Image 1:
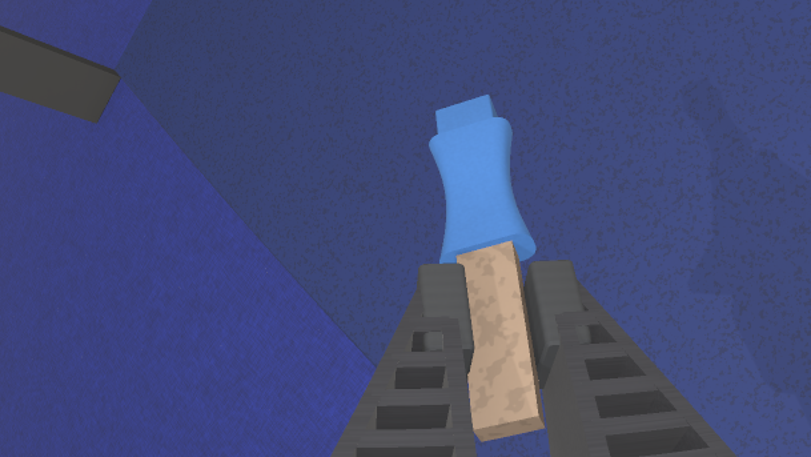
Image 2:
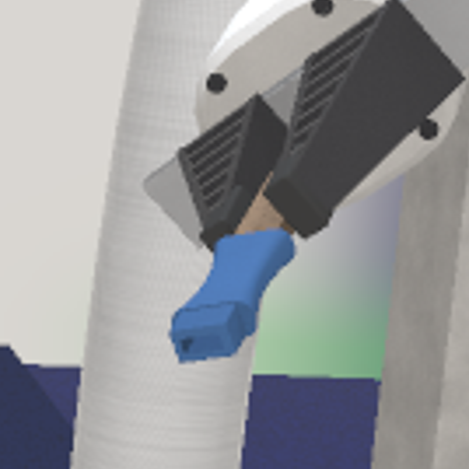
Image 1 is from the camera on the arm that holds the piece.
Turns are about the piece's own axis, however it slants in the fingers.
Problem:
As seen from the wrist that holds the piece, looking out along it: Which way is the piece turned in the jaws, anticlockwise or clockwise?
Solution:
Anticlockwise
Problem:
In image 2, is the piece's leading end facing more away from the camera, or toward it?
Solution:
Toward
